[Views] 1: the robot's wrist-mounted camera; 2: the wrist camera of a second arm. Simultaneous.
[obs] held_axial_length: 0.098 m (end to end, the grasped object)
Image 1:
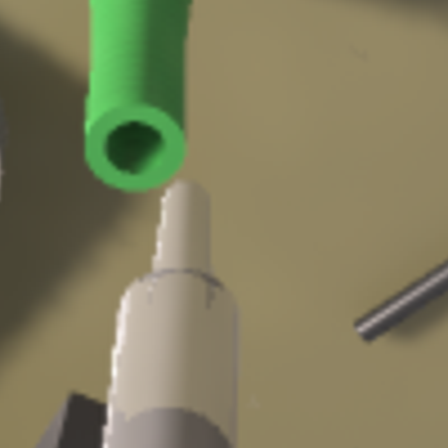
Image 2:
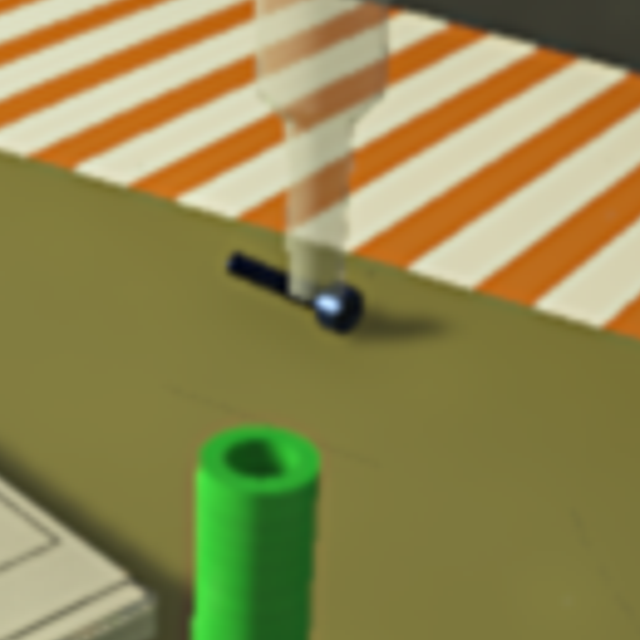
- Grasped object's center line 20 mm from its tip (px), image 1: (179, 320)
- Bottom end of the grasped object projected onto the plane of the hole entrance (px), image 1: (187, 123)
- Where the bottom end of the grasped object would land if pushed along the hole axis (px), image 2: (307, 431)
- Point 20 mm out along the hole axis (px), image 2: (268, 263)
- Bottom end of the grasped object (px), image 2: (316, 288)

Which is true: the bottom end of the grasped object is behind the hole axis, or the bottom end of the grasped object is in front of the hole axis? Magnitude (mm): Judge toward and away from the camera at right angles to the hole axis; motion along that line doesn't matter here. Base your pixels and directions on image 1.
3 mm in front
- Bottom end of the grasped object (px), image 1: (187, 199)
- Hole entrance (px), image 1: (134, 148)

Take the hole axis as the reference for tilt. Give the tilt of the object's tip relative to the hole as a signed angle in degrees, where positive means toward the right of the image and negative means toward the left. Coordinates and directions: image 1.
+2°

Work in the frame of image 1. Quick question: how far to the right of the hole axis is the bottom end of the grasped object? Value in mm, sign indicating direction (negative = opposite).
+6
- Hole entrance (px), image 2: (259, 458)
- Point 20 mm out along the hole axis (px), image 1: (130, 252)
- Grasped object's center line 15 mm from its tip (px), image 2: (319, 135)
